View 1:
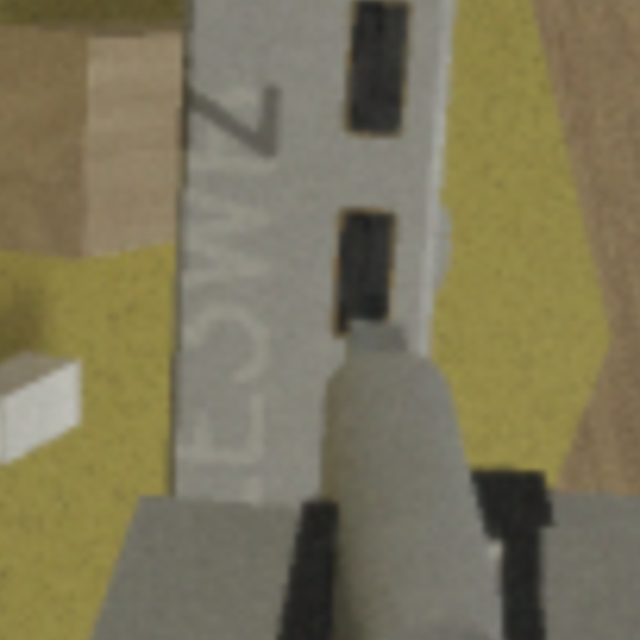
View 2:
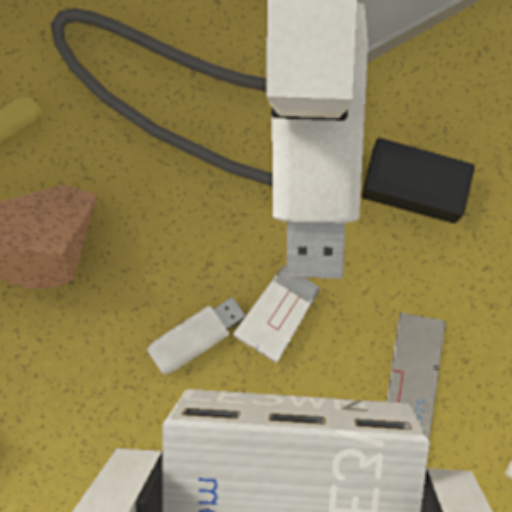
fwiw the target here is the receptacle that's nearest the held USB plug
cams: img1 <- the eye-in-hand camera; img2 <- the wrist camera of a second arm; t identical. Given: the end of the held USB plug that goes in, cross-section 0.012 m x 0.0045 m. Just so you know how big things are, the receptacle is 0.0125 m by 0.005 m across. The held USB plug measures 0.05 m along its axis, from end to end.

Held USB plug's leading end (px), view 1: (370, 389)
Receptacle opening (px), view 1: (363, 274)
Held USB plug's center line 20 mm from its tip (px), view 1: (390, 504)
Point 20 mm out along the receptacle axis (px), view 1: (351, 347)
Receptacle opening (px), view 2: (297, 418)
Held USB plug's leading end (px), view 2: (314, 275)
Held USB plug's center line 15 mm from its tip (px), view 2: (316, 203)
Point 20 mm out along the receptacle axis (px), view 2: (302, 335)
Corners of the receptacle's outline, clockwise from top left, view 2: (271, 413), (323, 417), (324, 424), (269, 420)
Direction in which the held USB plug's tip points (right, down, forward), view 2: [-0.02, 0.92, 0.39]
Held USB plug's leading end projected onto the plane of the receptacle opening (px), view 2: (304, 422)
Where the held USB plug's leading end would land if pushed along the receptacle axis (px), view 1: (389, 259)
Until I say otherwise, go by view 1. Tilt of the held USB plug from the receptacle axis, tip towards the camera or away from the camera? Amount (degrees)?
2.1° towards
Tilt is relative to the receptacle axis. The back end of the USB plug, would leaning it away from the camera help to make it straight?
No
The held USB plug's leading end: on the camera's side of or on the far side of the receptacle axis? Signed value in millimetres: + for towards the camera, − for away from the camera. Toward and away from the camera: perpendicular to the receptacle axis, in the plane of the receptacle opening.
1.9
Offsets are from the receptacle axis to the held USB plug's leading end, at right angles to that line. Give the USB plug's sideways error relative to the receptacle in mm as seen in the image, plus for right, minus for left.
+2.1 mm
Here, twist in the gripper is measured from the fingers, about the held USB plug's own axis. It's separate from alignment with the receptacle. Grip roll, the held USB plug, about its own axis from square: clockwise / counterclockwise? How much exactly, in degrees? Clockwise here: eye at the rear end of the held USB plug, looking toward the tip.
0.2° clockwise
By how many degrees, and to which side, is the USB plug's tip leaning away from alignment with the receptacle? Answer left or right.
7.3 degrees, left
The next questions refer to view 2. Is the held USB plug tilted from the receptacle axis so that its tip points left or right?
Right
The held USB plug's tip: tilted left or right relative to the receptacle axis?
Right
